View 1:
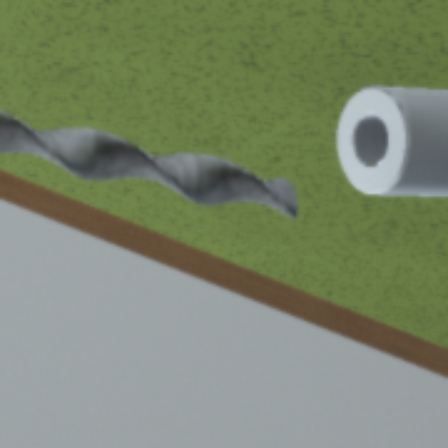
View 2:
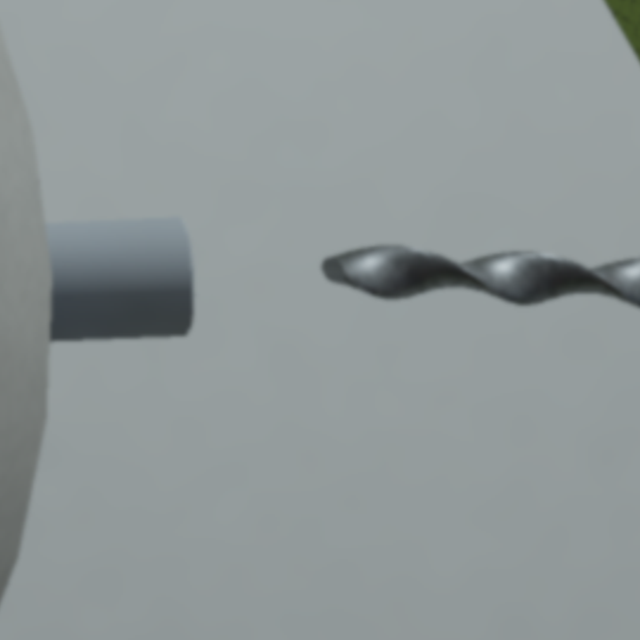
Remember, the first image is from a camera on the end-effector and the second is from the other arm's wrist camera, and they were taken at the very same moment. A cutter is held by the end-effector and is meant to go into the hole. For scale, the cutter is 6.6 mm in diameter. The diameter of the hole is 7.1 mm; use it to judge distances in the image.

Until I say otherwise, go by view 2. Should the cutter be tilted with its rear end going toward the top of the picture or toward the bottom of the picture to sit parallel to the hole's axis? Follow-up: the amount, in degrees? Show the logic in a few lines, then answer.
Leading end at (332, 270)
30 mm back along its center line: (573, 280)
If it were straight, that would be at (593, 258)
The difference has a component of 21.4 px toward the bottom of the picture
At about 8.45 px/mm, that's 21.4 / 8.45 = 2.5 mm
Its rear end leans asin(2.5 / 30) = 5° that way, so its leading end points toward the top of the picture
Answer: up, 5°
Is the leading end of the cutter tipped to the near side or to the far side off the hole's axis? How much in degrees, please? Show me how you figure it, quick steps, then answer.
Leading end at (332, 270)
30 mm back along its center line: (573, 280)
If it were straight, that would be at (593, 258)
The difference has a component of 17.6 px to the far side
At about 4.21 px/mm, that's 17.6 / 4.21 = 4.2 mm
Its rear end leans asin(4.2 / 30) = 8° that way, so its leading end points to the near side
Answer: near side, 8°
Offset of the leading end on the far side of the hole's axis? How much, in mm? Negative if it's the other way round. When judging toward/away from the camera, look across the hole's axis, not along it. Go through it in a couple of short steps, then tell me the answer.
View 2: leading end at (332, 270), hole at (184, 276)
View 1: leading end at (288, 198), hole at (370, 140)
Let g be the gap along the axis, d the offset away from view 2's camera, and s the offset downward in view 2
s ≈ 0.0 mm
In view 2 it looks 17.1 mm out along the axis: 0.99 g - 0.17 d = 17.1
In view 1 it looks 8.2 mm across the axis (down is positive): -0.87 d - 0.49 s = 8.2
Solving: g = 15.7 mm, d = -9.4 mm
Answer: -9.4
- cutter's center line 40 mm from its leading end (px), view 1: (14, 138)
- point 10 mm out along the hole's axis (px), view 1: (307, 137)
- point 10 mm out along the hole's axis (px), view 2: (264, 273)
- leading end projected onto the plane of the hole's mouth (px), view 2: (197, 275)
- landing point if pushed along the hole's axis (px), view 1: (391, 201)
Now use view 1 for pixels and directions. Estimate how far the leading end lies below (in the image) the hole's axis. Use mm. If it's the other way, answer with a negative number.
8.3
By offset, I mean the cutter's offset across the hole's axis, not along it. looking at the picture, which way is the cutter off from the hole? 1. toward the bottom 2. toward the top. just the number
1
